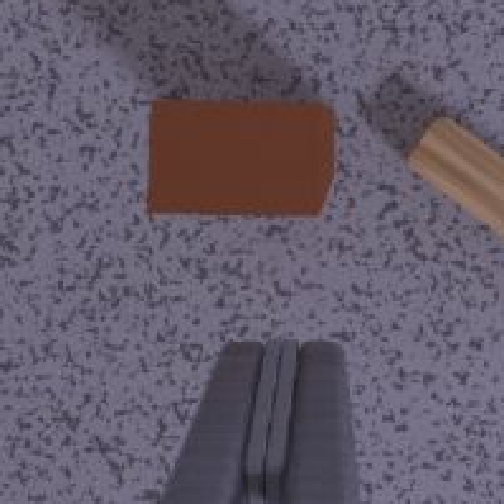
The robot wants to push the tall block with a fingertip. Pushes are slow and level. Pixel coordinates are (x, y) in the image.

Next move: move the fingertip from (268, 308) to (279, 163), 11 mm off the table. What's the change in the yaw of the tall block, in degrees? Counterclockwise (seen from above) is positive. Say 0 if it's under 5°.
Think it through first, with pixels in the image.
In the image, it goes mostly up.
The center of mass is at (265, 148). Projected to the push's height, it's at (281, 143).
The push's line passes through the center of mass.
Pushing up, through the center of mass, slides it with almost no turn.
Answer: 0
